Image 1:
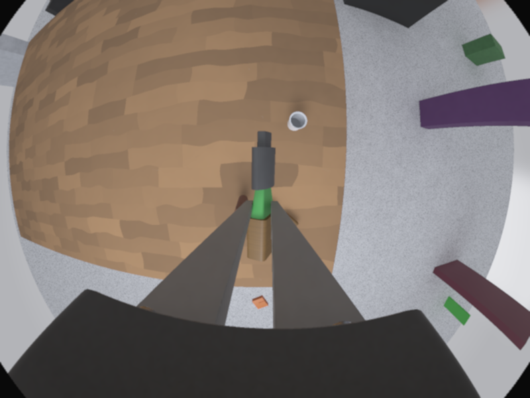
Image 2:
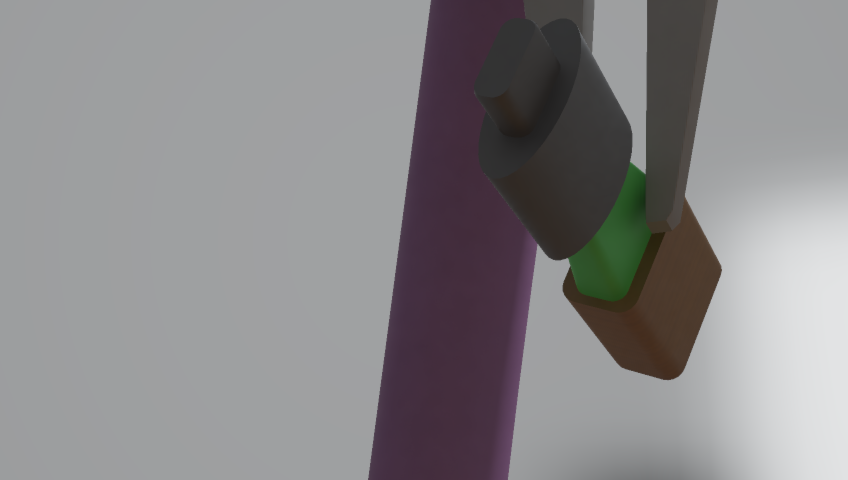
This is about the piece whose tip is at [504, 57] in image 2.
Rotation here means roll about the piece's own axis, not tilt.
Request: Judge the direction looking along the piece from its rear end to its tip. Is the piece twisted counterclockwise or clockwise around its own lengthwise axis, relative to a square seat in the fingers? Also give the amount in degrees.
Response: 21° counterclockwise
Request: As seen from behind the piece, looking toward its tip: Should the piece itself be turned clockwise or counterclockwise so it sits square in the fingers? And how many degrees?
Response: 21° clockwise
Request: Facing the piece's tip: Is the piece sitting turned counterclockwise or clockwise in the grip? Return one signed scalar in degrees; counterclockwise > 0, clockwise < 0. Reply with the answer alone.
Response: -21
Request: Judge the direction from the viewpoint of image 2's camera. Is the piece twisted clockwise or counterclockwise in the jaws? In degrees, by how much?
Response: 21° clockwise
